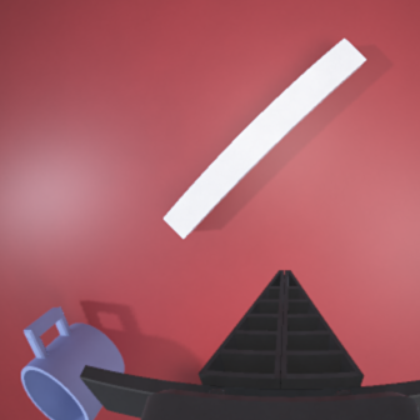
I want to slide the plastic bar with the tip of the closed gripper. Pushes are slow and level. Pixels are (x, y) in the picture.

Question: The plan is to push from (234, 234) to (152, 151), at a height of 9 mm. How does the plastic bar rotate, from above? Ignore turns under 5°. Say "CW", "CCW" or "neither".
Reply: CW
